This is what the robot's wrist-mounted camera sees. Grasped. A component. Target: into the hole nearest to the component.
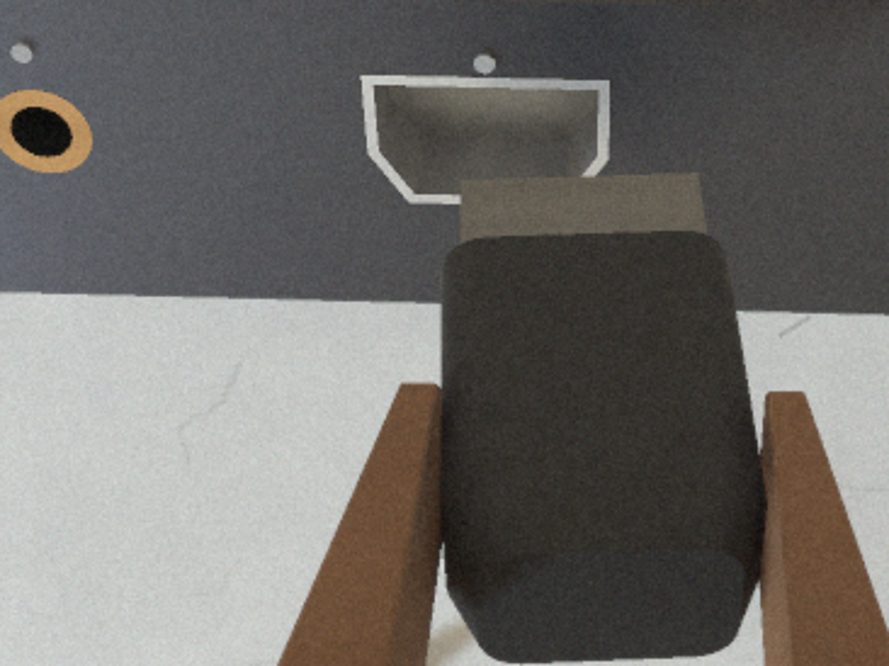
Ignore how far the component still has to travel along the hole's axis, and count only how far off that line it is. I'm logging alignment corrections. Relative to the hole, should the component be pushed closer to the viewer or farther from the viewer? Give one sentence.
It should be pushed farther from the viewer.
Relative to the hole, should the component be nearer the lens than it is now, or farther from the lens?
Farther
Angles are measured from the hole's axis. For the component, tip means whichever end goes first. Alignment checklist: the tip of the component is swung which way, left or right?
left
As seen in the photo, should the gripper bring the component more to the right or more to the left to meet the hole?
It should bring it more to the left.
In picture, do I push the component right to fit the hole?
No
